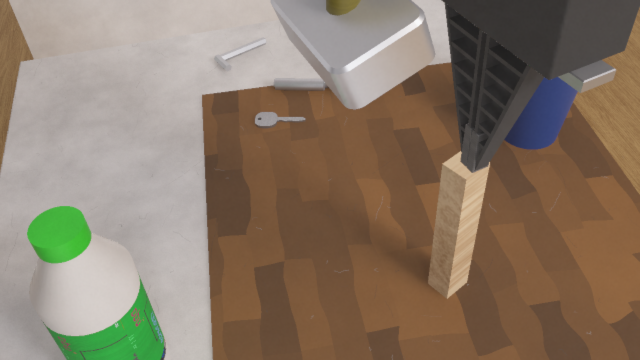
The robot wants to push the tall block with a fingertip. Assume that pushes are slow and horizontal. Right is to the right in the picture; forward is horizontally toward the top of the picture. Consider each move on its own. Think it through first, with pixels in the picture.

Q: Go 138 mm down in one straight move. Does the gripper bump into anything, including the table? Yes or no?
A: Path of the gripper's tip: (474, 164) to (450, 303)
Height above the table: 149 mm to 11 mm
After 42 mm, a finger hits the tall block at (465, 179).
Answer: Yes

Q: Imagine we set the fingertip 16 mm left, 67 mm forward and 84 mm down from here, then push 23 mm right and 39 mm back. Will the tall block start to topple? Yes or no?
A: Center of mass: (455, 228)
Path: (421, 185) to (462, 224)
The push is 66 mm up, and the edge of the base is 11 mm past the center of mass.
Tipping takes table friction over about 0.2, and most tables have more.
Answer: Yes
